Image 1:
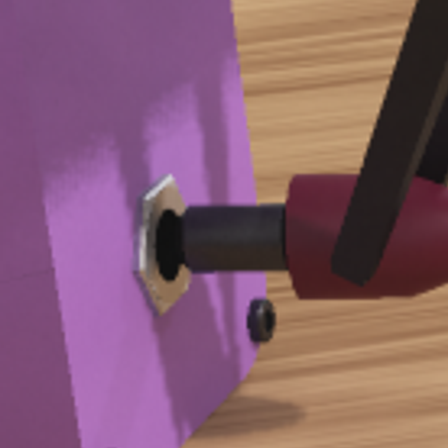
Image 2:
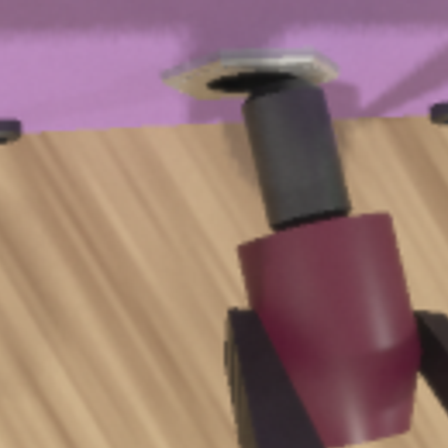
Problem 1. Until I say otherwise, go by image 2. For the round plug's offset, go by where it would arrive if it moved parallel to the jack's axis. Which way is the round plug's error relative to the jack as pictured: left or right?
Right
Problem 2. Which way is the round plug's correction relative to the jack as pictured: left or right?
Left
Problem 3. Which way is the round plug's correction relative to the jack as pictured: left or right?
Left
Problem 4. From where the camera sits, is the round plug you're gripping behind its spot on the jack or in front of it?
Behind
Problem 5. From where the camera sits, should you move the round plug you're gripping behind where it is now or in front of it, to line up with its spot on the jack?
In front
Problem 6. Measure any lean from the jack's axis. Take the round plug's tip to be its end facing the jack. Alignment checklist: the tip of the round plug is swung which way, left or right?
left
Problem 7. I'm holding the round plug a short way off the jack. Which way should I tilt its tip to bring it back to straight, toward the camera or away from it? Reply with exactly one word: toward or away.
away
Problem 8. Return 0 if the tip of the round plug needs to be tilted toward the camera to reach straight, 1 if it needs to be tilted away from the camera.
1
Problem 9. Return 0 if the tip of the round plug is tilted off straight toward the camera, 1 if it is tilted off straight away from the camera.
0
